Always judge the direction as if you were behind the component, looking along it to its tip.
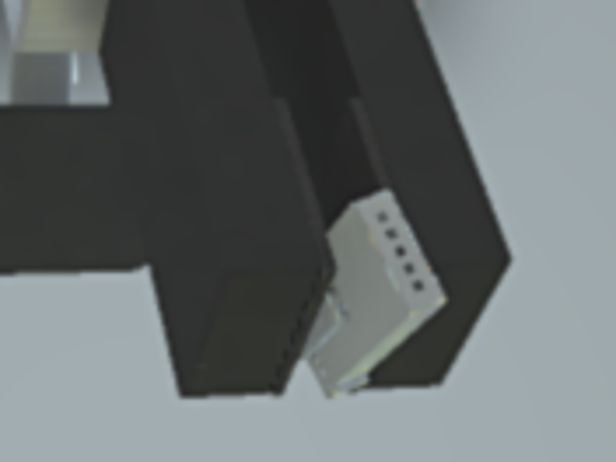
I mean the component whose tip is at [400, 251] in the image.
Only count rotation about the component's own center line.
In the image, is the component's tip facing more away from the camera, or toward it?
toward
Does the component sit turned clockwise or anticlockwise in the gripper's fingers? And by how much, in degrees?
19° clockwise
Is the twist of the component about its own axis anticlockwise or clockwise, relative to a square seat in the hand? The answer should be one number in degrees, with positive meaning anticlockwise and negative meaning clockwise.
-19
